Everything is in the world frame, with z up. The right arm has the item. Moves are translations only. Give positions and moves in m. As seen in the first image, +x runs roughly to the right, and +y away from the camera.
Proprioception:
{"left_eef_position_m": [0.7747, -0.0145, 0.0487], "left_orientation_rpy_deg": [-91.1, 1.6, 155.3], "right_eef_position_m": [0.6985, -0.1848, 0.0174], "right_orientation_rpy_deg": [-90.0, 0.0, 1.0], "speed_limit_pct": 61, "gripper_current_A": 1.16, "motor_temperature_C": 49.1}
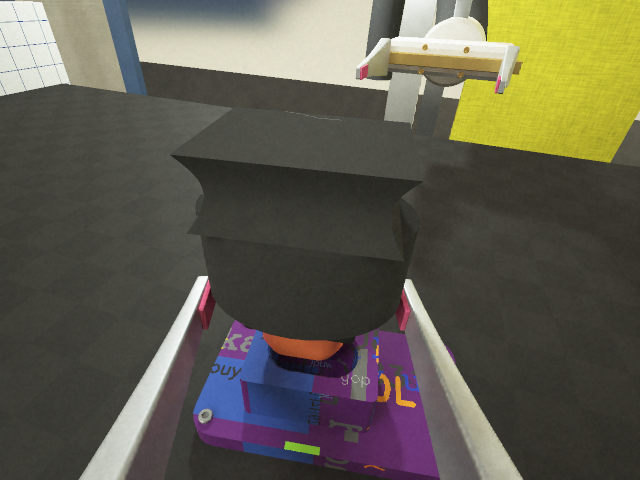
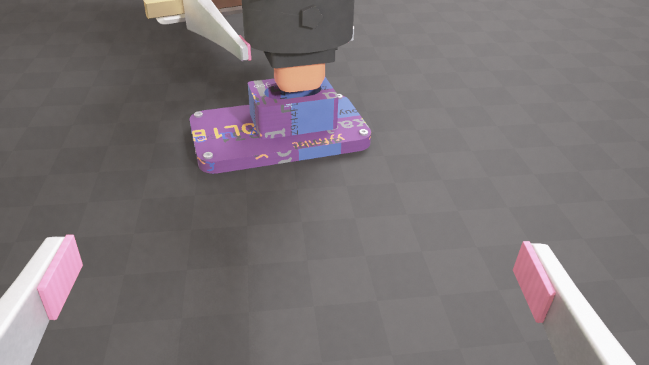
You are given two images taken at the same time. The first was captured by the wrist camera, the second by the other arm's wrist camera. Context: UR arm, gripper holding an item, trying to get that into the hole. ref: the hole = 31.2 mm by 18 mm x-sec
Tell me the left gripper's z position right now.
0.0487

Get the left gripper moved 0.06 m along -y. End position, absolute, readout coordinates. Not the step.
[0.7747, -0.0745, 0.0487]

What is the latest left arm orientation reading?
[-91.1, 1.6, 155.3]
